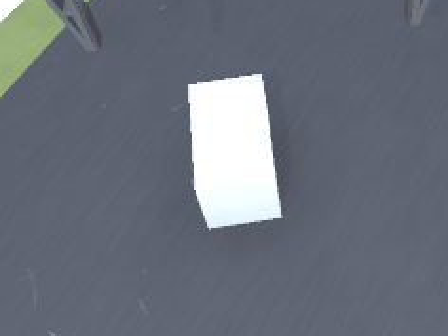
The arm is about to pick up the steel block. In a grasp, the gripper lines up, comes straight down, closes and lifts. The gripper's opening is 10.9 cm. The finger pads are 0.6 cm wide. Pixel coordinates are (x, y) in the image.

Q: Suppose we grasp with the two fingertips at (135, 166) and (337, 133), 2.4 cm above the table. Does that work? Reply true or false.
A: true
